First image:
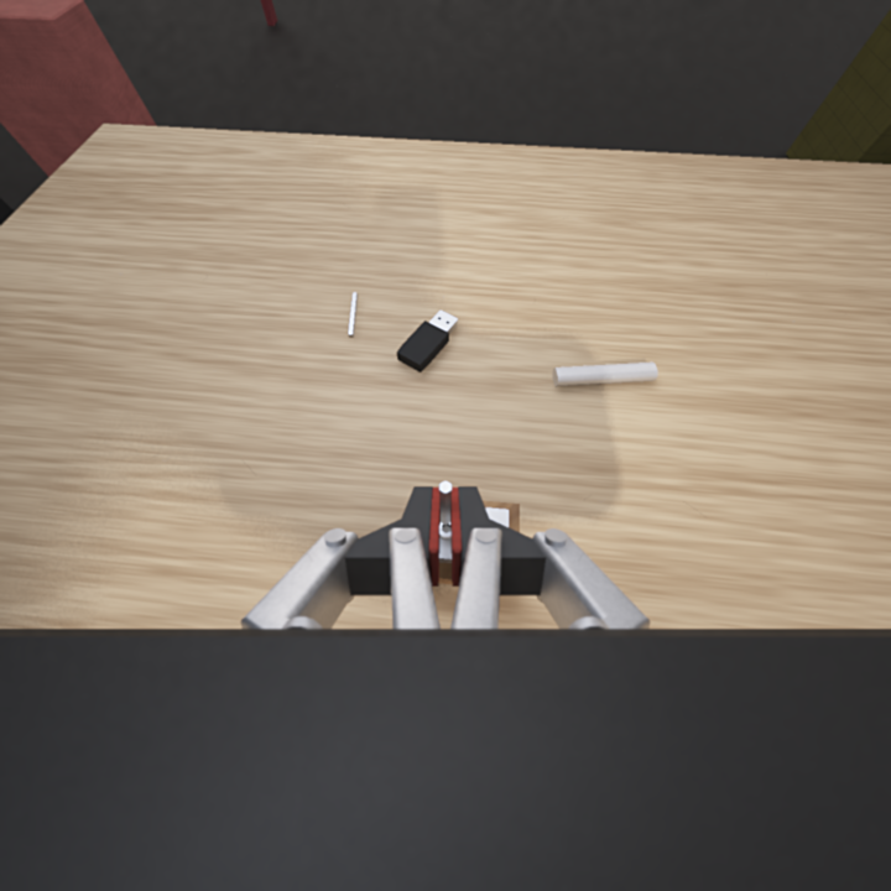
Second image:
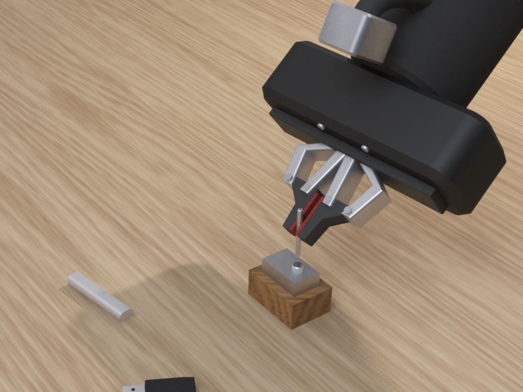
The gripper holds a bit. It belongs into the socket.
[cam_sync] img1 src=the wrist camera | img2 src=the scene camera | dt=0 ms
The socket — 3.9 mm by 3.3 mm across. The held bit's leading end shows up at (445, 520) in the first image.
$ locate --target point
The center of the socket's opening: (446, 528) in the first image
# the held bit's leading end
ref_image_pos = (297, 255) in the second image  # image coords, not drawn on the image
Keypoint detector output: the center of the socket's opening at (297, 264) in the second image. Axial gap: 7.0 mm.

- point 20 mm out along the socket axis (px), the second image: (299, 236)

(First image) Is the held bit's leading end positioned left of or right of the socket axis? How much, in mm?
left, 0.3 mm
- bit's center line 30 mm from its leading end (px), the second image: (300, 212)
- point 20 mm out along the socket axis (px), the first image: (446, 512)
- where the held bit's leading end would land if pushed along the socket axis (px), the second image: (297, 265)

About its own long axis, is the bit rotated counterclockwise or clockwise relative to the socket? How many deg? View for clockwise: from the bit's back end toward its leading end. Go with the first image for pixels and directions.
Hard to tell from this view: probably between 16.0 deg clockwise and 13.0 deg counterclockwise. I'd look again from closer, or from another side.
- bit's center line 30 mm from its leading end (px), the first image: (445, 489)
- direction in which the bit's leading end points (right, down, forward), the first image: [0.00, 0.44, 0.90]

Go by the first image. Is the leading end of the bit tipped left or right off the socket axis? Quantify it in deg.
0.0 deg
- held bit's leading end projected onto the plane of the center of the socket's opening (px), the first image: (445, 525)

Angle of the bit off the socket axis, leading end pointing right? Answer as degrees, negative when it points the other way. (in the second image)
0.0

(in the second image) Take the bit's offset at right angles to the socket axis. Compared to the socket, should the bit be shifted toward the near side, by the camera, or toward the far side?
Toward the far side, 0.9 mm.

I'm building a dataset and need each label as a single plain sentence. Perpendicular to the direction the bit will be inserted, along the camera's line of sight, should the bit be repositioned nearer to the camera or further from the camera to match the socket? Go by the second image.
It should be repositioned further from the camera.
